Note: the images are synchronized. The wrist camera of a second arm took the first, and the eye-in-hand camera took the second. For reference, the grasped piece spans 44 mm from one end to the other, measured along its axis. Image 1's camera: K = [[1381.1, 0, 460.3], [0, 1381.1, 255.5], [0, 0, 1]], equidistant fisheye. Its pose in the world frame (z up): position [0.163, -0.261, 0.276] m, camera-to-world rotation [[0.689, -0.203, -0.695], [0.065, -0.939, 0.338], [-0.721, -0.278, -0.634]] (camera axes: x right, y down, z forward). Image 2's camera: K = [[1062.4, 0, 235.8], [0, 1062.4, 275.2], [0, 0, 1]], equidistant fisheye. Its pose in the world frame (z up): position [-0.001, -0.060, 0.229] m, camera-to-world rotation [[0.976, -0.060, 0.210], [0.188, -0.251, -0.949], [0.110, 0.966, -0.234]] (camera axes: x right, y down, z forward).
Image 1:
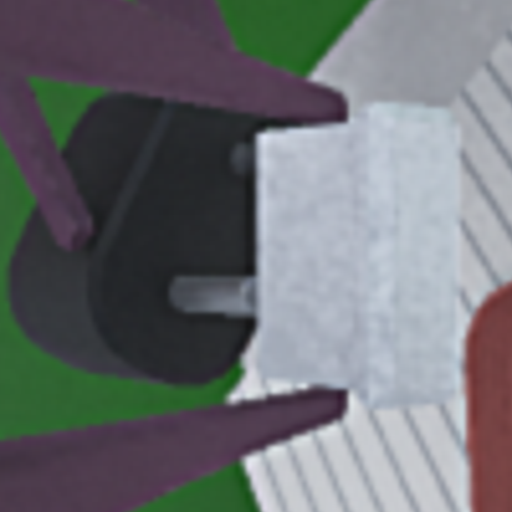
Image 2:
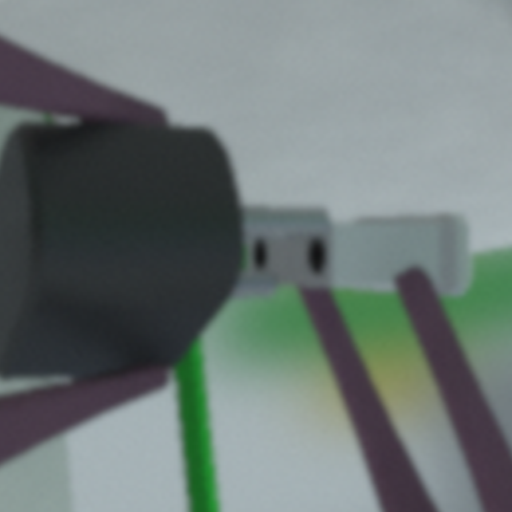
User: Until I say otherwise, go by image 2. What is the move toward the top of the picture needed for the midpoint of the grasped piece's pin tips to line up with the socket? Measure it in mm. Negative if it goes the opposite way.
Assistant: -0.1

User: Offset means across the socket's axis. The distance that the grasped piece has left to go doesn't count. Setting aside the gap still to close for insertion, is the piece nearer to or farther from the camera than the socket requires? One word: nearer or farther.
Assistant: nearer

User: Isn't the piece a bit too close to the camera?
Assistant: Yes

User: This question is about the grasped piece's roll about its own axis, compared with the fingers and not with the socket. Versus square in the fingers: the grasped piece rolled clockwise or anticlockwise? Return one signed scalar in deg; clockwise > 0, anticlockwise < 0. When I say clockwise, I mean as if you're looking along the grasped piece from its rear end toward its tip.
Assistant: -28.1

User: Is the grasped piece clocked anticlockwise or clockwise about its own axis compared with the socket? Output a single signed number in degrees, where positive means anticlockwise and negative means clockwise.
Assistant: 28.1

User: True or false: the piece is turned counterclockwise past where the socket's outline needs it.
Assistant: True

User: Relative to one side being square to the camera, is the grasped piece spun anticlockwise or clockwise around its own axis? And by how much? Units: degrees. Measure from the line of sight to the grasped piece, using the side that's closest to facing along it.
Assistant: anticlockwise, 27.7°

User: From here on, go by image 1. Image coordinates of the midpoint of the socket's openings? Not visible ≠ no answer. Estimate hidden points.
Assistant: (290, 255)

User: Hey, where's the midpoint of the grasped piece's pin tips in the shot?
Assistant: (290, 222)

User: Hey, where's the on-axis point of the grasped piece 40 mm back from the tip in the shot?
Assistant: (126, 228)

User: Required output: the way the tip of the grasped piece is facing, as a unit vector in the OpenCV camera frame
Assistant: [0.67, 0.00, -0.74]

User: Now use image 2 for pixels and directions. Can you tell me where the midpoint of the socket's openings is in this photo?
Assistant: (286, 254)

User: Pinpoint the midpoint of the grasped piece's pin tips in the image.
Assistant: (297, 254)

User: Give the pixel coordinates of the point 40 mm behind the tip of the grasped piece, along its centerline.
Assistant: (27, 257)

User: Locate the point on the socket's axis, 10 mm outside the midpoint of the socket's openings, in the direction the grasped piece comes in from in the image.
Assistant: (225, 255)

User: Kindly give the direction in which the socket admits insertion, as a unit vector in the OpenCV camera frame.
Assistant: [0.91, -0.02, 0.40]

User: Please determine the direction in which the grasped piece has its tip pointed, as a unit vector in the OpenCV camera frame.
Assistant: [0.91, -0.02, 0.40]

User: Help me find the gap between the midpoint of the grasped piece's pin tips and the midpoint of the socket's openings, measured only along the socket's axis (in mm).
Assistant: 0.1 mm

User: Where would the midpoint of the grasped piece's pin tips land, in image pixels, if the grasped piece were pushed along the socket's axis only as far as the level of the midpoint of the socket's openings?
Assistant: (298, 254)

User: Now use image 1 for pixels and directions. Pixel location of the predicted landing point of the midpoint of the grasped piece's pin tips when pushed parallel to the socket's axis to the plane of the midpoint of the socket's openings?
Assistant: (291, 222)
